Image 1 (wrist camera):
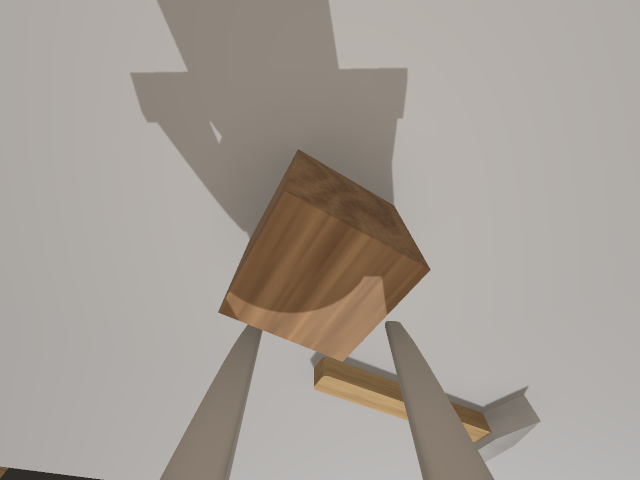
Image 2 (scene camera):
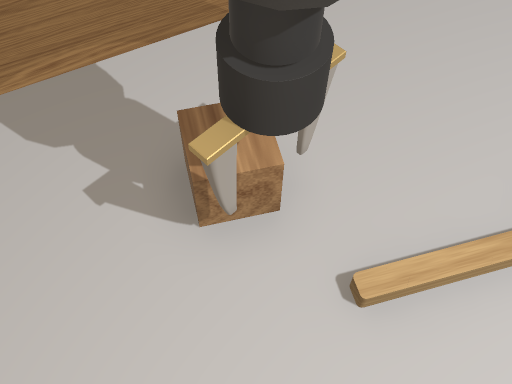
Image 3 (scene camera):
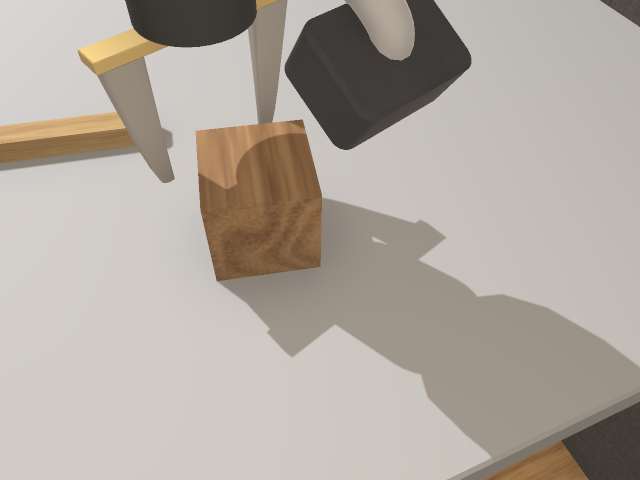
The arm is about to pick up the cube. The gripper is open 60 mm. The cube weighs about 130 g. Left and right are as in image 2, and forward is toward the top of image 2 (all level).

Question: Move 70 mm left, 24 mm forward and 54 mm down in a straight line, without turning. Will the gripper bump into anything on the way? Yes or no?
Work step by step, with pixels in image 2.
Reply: Path of the gripper's tip: (267, 179) to (173, 191)
Height above the table: 43 mm to -11 mm
After 21 mm, a finger hits the cube at (273, 129).
Answer: Yes
